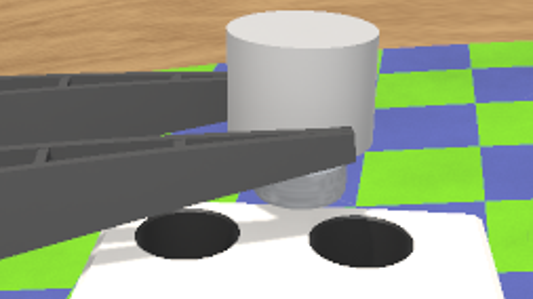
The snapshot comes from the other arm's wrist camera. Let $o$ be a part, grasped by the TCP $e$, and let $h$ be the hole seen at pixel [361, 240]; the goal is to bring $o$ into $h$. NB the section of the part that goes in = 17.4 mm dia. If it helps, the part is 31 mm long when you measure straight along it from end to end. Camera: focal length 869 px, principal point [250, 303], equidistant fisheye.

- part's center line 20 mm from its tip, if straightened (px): [301, 87]

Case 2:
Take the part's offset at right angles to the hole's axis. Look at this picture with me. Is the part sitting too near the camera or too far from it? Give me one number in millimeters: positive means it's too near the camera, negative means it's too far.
-13.1 mm

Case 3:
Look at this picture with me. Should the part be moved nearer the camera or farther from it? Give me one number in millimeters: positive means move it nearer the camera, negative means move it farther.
+13.1 mm

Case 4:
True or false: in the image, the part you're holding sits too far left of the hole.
True

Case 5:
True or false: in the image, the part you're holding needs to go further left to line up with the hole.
False
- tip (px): [298, 188]
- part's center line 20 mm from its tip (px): [301, 87]
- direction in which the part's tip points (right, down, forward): [0.00, 0.83, 0.56]
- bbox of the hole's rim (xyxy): [311, 216, 411, 267]
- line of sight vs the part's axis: 63 degrees
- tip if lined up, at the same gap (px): [362, 226]
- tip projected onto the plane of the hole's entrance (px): [298, 202]
